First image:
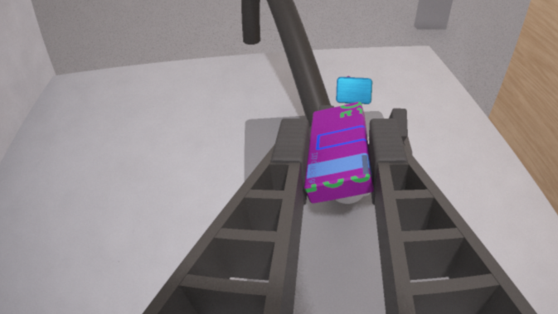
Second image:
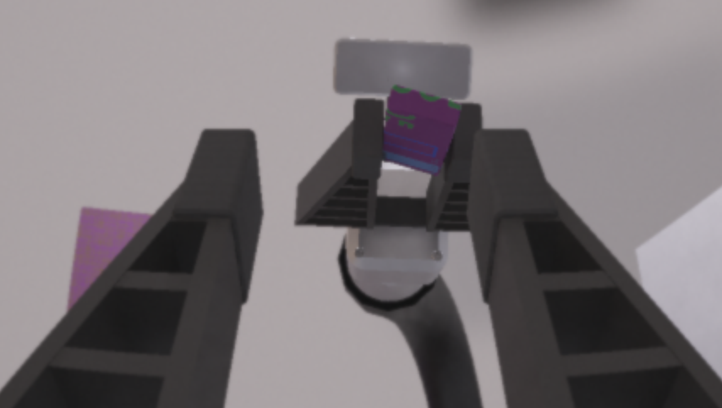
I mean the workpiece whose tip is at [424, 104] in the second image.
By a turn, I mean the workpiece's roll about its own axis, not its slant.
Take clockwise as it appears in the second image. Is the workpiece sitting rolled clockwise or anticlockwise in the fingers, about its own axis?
clockwise
